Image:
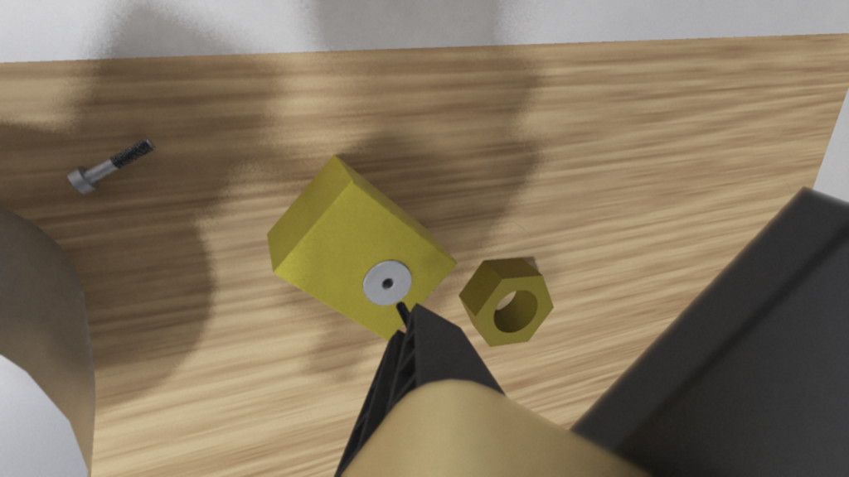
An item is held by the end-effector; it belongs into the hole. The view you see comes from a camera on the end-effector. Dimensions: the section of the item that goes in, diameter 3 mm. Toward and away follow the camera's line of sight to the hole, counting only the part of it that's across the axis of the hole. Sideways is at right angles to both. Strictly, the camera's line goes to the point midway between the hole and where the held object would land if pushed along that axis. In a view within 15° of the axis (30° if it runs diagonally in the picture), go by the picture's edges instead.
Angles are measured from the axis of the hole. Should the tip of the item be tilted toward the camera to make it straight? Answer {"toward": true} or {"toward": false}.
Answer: {"toward": true}
